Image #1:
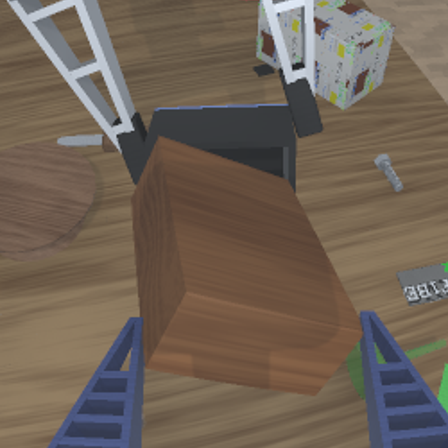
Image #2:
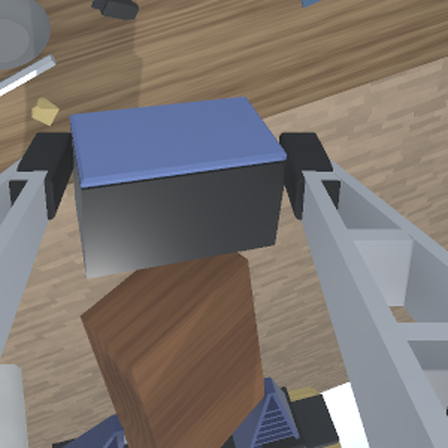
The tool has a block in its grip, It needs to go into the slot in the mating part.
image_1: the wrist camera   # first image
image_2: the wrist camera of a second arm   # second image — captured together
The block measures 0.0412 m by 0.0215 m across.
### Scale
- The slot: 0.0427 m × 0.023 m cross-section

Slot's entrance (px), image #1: [221, 180]
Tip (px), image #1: [210, 188]
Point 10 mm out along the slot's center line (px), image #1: [221, 197]
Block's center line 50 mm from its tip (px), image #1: [244, 304]
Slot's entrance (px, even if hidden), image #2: [171, 222]
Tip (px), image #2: [165, 286]
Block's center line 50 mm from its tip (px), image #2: [192, 394]
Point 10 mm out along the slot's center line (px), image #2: [170, 250]
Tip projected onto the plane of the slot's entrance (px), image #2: [167, 242]
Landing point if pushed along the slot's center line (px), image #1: [212, 162]

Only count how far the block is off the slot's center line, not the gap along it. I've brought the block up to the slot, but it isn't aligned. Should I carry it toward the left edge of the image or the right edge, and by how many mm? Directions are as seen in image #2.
The right edge, 1 mm

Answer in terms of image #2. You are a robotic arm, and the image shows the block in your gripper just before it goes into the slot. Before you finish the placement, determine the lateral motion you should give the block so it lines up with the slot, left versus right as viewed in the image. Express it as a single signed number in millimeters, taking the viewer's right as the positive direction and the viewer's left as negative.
+1 mm

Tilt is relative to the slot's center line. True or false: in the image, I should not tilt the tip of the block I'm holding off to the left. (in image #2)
True

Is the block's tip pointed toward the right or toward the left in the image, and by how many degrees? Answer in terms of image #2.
Toward the left, 11°

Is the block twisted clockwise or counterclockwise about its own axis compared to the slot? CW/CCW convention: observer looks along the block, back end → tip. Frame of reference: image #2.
Clockwise

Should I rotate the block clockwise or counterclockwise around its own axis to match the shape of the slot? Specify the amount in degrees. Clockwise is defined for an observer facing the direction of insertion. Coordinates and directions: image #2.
Counterclockwise, 28 deg

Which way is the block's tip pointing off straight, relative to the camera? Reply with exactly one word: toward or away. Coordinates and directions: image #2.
toward

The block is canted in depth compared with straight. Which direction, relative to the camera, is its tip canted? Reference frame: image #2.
Toward the camera

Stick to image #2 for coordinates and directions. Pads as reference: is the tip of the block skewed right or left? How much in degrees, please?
Left, 11 deg

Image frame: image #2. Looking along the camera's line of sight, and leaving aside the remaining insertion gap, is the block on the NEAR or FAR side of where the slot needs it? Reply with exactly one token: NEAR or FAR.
NEAR

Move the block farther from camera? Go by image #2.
Yes

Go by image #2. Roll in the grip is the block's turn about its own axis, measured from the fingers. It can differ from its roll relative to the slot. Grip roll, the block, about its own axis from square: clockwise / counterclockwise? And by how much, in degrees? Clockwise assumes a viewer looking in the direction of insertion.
Clockwise, 28 deg
